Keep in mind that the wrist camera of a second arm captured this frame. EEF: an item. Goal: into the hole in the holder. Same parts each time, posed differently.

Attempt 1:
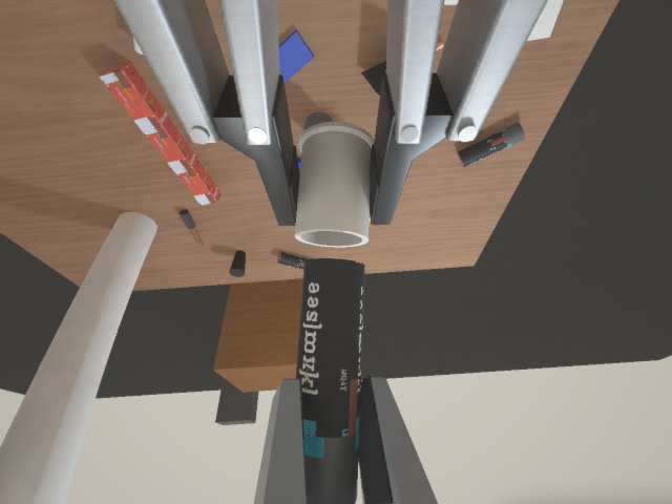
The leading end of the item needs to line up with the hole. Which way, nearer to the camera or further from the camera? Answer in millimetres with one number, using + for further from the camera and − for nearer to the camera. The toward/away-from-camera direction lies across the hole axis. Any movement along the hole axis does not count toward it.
5.9

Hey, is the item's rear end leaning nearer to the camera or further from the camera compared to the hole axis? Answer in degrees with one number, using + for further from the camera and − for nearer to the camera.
0

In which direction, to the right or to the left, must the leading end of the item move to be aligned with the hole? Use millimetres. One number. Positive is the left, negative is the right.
1.6

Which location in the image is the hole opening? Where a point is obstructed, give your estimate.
(331, 239)

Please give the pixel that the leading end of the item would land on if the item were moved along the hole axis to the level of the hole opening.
(336, 235)

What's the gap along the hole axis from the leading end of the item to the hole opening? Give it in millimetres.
9.8 mm

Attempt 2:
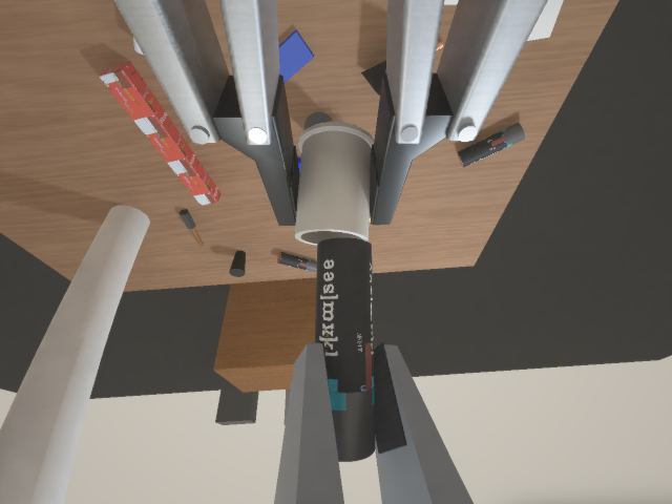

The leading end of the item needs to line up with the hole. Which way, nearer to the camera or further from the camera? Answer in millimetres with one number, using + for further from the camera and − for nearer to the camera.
-4.8

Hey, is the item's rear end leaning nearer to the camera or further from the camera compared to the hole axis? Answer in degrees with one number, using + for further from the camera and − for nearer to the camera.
-2

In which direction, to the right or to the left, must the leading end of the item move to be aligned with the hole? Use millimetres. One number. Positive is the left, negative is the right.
5.0

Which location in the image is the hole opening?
(331, 239)

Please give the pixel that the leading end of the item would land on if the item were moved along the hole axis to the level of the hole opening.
(344, 242)

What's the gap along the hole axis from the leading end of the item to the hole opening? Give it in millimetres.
0.7 mm

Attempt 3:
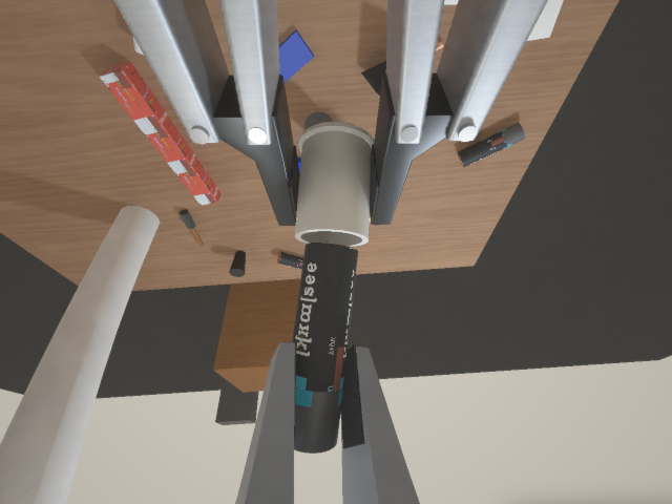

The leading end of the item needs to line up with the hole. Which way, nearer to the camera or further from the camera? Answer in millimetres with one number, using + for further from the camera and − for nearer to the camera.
-7.0

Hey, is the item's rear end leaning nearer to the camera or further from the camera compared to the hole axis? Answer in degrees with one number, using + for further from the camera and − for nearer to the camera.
3

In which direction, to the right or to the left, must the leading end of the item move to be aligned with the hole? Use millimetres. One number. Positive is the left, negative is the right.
0.3

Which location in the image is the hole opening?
(331, 239)

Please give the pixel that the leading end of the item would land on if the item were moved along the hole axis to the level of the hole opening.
(332, 243)

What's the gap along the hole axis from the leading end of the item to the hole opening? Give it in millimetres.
1.7 mm

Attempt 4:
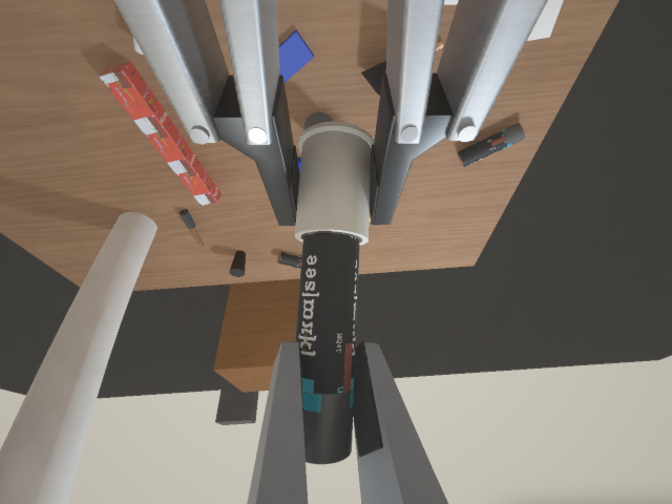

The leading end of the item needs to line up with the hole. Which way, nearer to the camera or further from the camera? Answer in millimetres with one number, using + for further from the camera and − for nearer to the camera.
0.0

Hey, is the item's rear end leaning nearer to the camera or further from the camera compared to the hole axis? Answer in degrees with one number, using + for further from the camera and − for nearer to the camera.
0

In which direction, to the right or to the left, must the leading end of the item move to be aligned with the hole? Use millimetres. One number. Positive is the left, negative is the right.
0.0

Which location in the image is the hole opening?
(331, 239)

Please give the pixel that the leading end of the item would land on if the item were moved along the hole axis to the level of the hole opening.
(331, 239)

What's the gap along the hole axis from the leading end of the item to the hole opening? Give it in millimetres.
0.2 mm

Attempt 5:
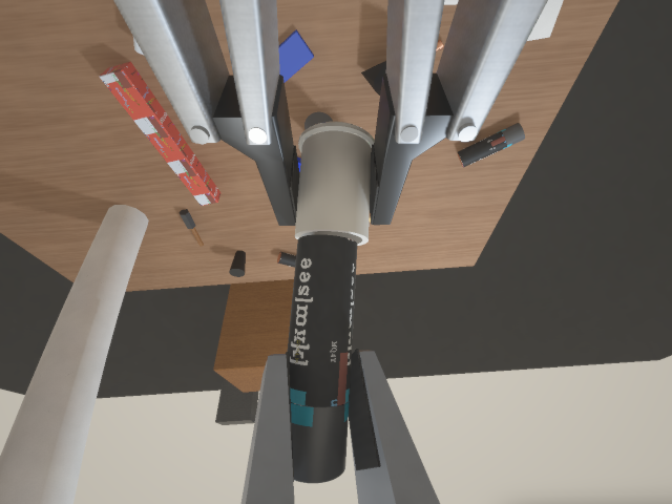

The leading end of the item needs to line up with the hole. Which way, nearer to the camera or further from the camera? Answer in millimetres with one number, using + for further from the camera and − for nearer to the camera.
5.3

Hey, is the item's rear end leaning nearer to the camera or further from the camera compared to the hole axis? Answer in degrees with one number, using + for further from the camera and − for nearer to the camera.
0

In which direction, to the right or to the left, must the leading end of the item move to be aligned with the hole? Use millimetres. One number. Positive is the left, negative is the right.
-1.3

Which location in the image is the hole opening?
(331, 239)

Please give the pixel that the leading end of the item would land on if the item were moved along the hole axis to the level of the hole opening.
(328, 235)

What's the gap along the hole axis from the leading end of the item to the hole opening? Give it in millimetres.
2.2 mm

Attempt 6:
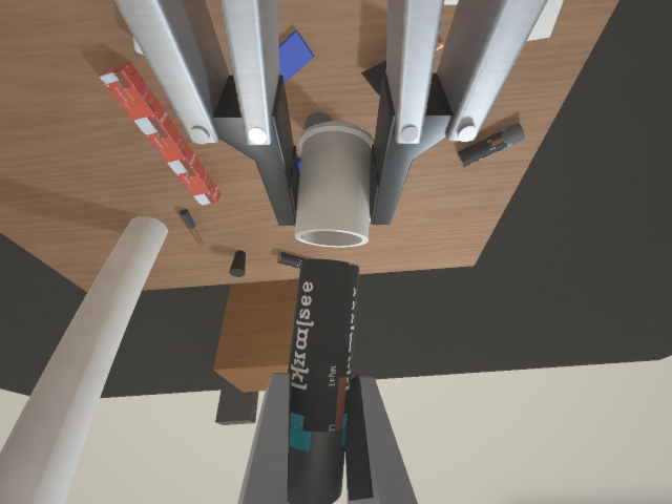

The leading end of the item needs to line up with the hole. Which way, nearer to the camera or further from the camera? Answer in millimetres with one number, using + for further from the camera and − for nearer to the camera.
2.3

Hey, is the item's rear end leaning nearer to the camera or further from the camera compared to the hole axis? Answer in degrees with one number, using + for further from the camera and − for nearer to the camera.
-1

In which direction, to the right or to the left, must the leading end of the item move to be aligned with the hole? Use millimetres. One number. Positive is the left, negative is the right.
0.1

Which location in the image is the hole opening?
(331, 239)

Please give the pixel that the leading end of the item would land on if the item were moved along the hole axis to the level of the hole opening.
(331, 237)

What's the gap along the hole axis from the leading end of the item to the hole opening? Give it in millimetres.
9.7 mm

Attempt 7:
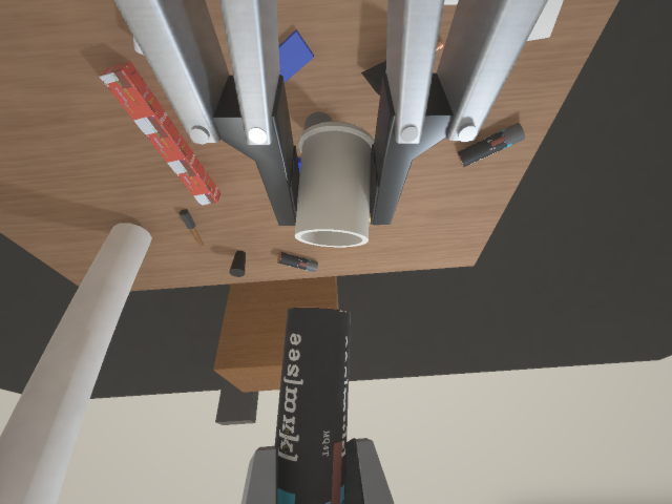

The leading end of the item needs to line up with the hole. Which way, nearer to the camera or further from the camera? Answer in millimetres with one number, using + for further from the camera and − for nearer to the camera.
6.4

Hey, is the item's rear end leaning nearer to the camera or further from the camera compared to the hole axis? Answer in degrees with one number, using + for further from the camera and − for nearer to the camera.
-6

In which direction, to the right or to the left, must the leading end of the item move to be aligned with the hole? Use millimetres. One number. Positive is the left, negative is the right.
-2.8

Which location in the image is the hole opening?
(331, 239)

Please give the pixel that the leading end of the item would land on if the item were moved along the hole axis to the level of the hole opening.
(324, 234)

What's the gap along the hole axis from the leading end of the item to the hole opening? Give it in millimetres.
26.1 mm

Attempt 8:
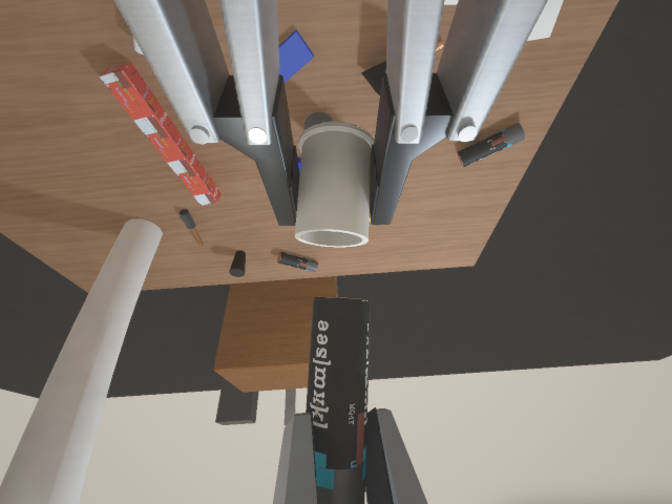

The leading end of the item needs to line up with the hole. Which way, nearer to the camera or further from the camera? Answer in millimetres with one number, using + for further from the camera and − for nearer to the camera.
-2.4

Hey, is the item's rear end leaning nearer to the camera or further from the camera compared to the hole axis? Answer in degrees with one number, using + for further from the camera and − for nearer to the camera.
0

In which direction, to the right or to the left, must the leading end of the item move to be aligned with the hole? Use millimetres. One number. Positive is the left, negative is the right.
5.0

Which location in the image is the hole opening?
(331, 239)

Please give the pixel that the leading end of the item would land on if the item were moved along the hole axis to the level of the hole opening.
(344, 241)

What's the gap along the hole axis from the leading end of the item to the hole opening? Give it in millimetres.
21.5 mm
